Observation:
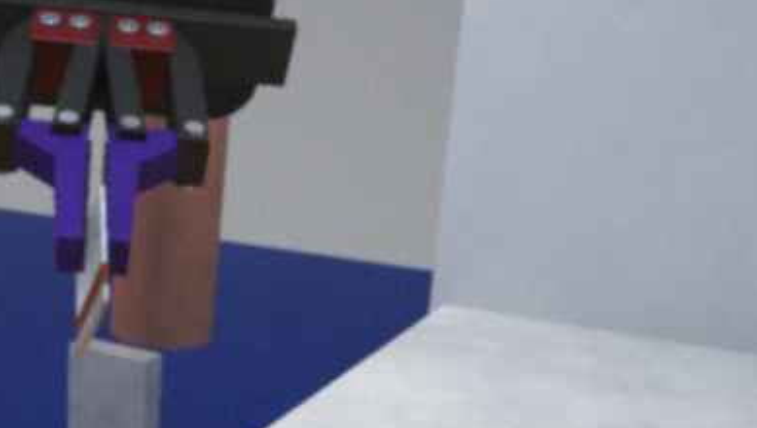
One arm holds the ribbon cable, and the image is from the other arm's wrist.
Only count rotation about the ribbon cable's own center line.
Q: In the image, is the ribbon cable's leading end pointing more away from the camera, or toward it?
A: Toward
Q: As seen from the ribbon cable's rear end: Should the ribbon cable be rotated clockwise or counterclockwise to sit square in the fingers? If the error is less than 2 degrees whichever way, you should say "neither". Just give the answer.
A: Clockwise
